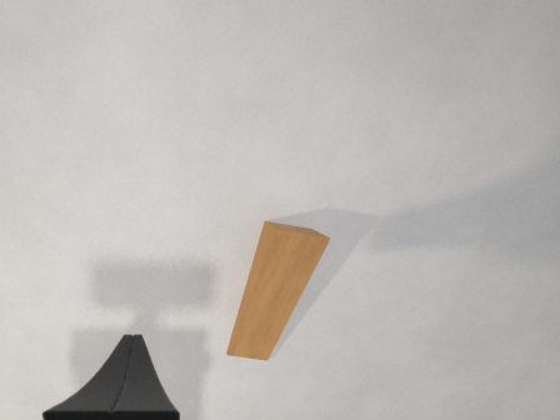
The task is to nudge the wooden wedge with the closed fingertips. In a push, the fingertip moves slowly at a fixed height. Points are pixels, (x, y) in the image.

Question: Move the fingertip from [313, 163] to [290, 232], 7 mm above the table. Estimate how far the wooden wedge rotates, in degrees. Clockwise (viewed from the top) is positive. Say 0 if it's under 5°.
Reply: 0
